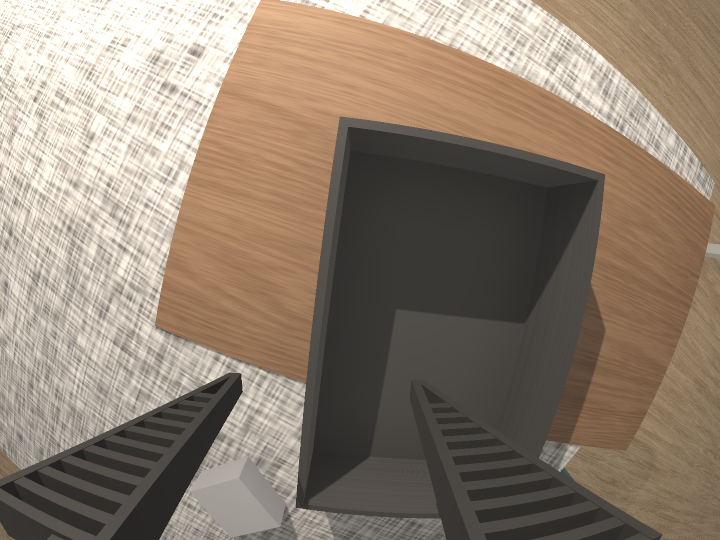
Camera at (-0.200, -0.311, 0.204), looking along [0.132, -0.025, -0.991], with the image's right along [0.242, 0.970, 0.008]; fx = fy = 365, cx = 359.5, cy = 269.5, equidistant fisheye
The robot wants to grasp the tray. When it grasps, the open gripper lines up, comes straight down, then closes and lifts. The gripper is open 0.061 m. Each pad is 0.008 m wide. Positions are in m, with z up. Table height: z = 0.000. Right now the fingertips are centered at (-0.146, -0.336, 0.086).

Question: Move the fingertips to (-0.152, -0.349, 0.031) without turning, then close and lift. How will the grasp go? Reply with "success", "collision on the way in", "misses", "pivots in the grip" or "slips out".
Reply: success

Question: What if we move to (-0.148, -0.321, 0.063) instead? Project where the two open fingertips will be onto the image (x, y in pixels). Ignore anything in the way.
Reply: (288, 349) and (435, 352)

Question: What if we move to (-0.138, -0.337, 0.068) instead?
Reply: (258, 381) and (406, 386)
